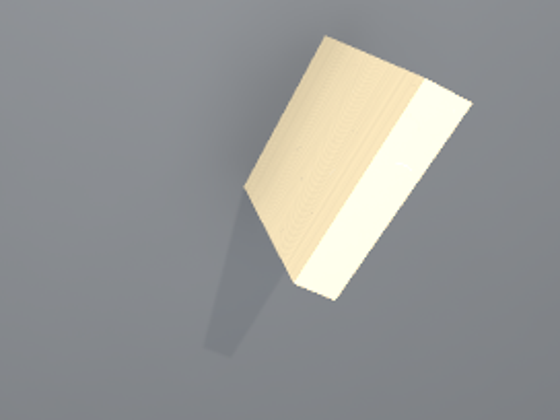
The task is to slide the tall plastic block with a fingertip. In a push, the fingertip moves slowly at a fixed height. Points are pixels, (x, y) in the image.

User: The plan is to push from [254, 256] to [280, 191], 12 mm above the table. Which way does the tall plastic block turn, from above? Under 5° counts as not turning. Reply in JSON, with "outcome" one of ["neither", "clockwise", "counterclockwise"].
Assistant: {"outcome": "neither"}
